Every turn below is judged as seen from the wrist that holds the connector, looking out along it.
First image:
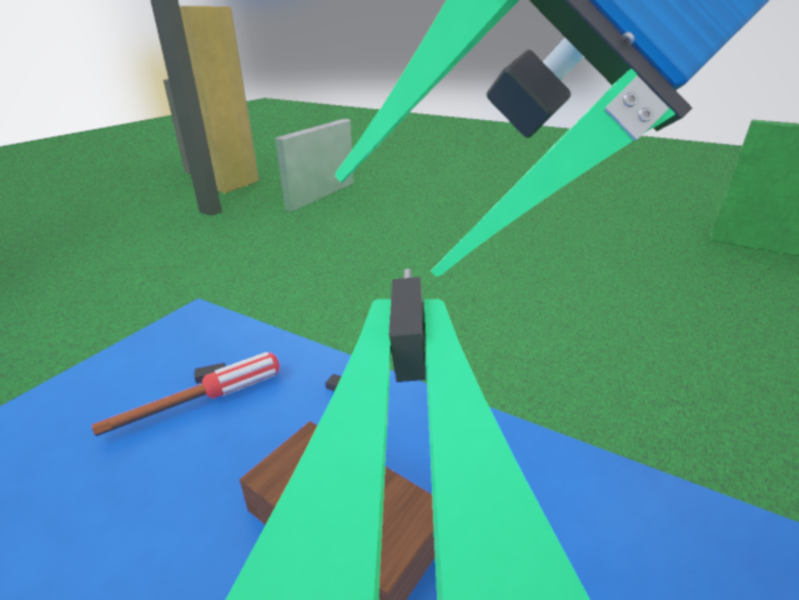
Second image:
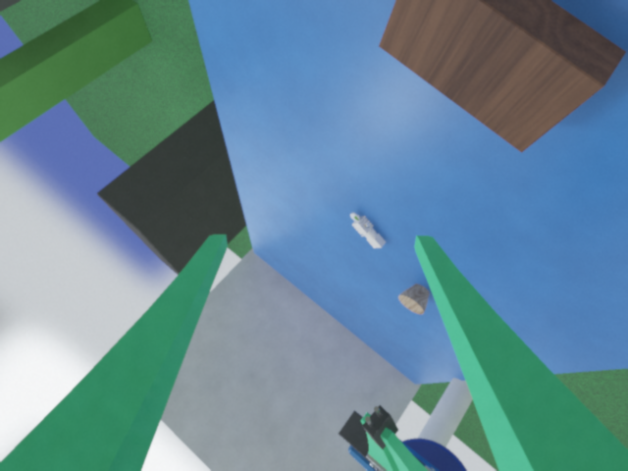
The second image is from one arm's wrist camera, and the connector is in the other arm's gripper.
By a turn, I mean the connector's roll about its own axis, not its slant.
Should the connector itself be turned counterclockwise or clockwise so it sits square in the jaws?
Clockwise
